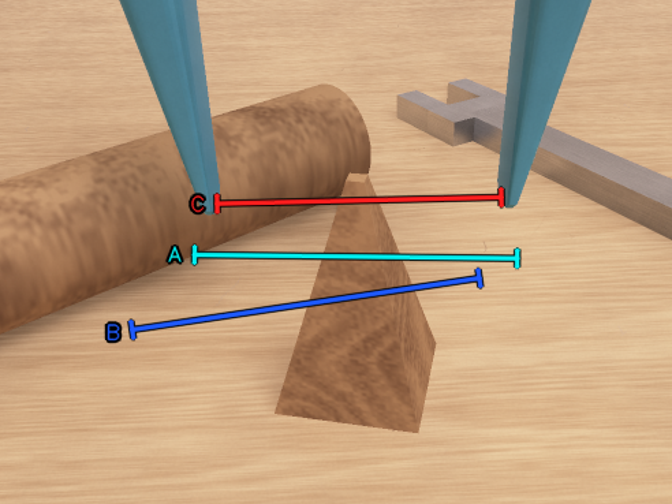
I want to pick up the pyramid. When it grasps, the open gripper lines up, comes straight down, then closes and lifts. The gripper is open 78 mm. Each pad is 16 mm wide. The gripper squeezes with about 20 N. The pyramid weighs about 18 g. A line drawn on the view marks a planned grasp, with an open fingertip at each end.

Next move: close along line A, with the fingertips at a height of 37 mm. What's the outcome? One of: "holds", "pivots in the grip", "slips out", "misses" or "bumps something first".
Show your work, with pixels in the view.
Open fingertips: [194, 254] and [517, 258]
Way in: clear.
The fingers overlap it by 21 mm from their tips.
Width at the pads: 17 mm
Once gripped, the pads press on it about 15° from head-on.
Weight: about 18 g
Center of mass: [358, 327], 1 mm horizontally from the middle of where it's gripped
The pads can hold that.
Answer: holds
